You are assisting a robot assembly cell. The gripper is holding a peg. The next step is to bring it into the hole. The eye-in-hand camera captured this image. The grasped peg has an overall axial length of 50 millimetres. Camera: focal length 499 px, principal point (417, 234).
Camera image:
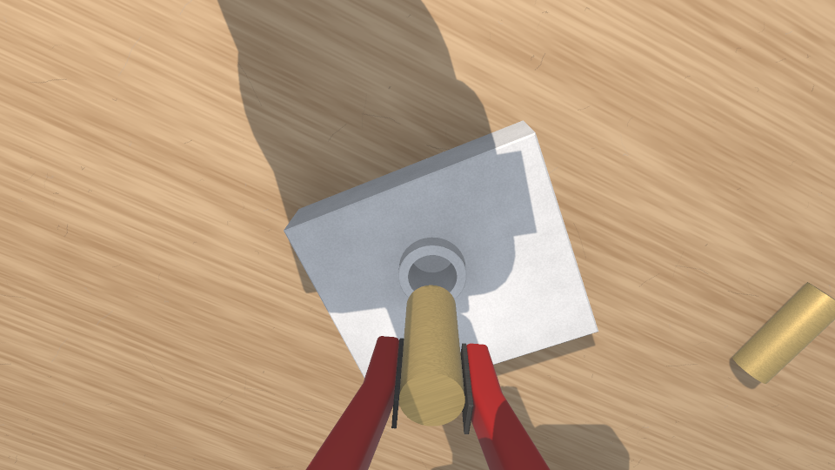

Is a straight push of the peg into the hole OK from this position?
Yes. It's lined up and straight, so push it straight in.
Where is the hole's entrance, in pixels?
(432, 277)
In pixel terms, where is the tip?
(431, 307)
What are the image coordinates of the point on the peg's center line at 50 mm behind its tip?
(431, 399)
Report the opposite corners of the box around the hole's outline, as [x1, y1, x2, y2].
[408, 255, 456, 298]
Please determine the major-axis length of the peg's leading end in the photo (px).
49 px
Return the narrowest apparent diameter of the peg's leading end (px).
43 px
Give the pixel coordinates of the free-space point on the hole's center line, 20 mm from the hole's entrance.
(432, 302)
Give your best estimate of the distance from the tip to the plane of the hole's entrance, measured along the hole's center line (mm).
22.8 mm
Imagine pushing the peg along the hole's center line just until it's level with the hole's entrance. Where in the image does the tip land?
(430, 278)
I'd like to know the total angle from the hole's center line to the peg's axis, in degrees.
0°
